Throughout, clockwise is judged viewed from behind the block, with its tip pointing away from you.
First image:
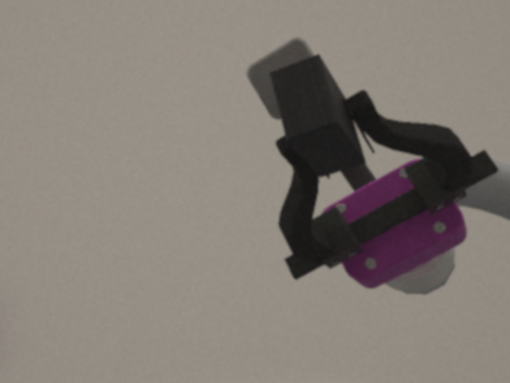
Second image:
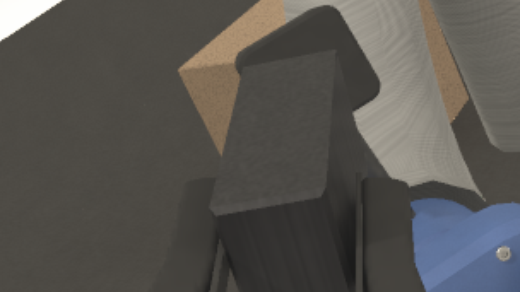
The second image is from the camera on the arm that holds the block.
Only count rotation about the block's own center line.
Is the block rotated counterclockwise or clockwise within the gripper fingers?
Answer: counterclockwise
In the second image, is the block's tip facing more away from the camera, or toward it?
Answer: away
